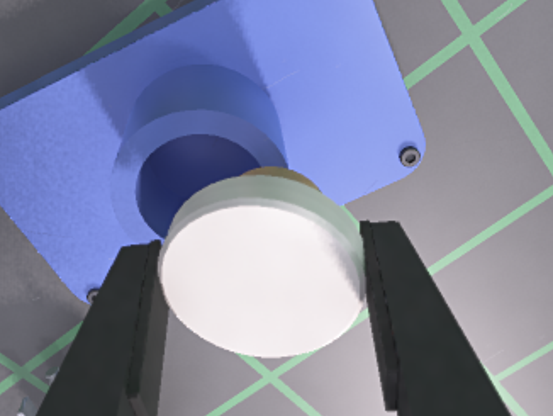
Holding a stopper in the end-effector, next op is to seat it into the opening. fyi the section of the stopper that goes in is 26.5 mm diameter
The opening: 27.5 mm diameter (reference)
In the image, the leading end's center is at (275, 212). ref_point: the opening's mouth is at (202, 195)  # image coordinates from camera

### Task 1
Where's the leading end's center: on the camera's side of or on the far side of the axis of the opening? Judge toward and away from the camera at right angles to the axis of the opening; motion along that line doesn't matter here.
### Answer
far side

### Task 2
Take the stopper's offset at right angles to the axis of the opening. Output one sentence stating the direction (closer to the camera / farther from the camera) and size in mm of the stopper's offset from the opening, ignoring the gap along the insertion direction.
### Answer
The stopper is 2 mm farther from the camera.

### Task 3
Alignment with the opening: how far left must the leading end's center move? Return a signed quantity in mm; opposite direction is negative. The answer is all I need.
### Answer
15

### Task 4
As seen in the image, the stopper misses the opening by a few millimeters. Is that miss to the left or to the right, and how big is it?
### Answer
To the right, 15 mm

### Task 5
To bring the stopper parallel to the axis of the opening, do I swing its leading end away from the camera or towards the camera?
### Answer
away

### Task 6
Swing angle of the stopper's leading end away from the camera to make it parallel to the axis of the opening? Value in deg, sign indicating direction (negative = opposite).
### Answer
5

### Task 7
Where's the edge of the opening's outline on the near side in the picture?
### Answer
(198, 134)

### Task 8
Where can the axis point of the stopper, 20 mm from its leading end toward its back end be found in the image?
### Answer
(262, 275)

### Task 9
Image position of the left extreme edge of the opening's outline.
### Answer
(135, 197)

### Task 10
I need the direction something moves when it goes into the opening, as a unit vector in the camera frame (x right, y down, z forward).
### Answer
[-0.11, -0.51, 0.86]

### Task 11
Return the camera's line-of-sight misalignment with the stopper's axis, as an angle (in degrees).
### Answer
36°

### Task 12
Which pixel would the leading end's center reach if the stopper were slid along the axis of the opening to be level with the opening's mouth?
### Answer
(273, 200)
